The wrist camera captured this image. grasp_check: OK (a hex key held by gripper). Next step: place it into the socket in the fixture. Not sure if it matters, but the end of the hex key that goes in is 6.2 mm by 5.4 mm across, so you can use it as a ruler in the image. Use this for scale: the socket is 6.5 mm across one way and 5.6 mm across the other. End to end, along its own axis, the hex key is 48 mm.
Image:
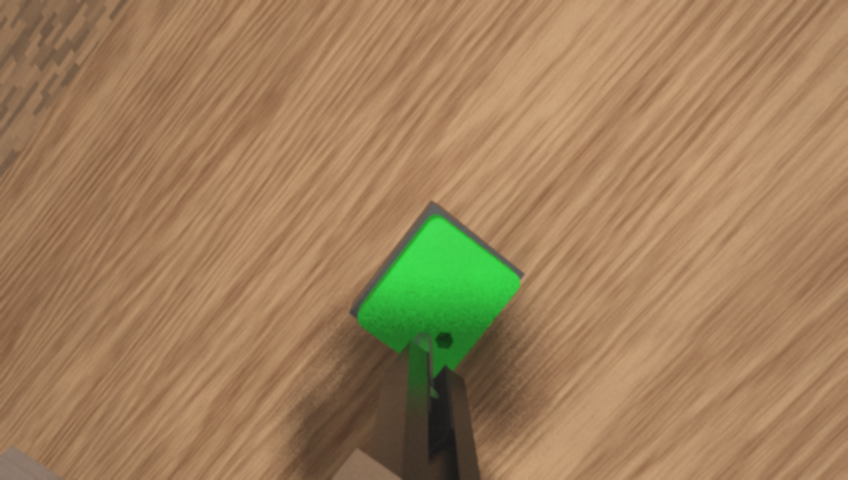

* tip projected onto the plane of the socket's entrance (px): [422, 335]
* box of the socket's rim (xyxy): [435, 332, 453, 349]
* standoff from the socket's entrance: 4.4 mm
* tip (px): [422, 339]
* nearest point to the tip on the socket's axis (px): [445, 345]
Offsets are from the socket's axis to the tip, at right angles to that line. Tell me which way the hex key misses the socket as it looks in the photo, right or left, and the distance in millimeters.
Left, 7.0 millimeters
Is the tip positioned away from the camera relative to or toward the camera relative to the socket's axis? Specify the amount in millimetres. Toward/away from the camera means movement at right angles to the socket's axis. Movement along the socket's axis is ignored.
toward, 3.3 mm
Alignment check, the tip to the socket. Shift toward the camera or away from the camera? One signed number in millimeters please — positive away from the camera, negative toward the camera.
+3.3
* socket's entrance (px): [444, 340]
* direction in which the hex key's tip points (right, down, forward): [0.00, -0.17, 0.98]
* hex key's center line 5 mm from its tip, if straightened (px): [423, 344]
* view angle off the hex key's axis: 20°
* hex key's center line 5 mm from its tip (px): [422, 344]
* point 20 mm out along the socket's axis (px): [449, 363]
